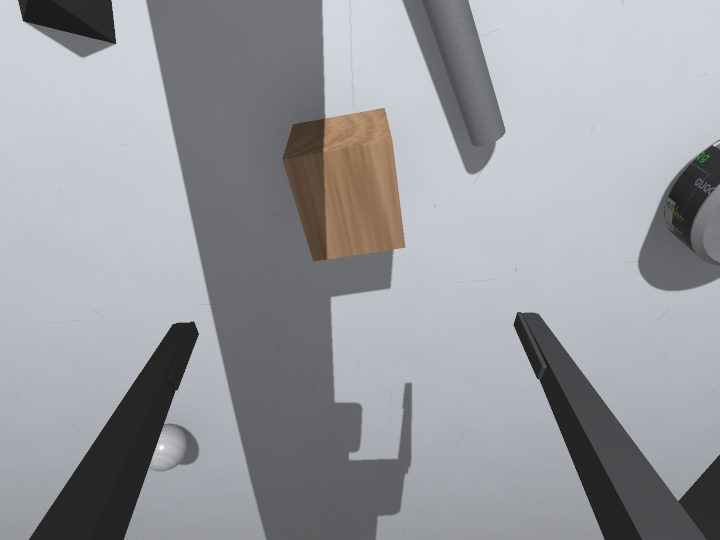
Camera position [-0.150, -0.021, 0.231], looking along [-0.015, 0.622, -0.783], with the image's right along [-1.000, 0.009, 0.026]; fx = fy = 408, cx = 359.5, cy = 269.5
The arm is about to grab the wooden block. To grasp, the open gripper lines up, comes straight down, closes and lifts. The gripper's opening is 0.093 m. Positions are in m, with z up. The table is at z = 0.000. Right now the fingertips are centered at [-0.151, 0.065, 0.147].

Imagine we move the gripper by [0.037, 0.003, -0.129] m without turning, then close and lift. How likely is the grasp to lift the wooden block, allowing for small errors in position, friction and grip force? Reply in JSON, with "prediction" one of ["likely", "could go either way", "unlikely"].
{"prediction": "unlikely"}

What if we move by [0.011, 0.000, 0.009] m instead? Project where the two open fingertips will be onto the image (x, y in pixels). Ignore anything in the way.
[146, 353] and [486, 343]

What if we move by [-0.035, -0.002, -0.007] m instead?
[319, 304] and [624, 295]

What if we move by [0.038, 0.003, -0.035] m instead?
[120, 264] and [377, 257]
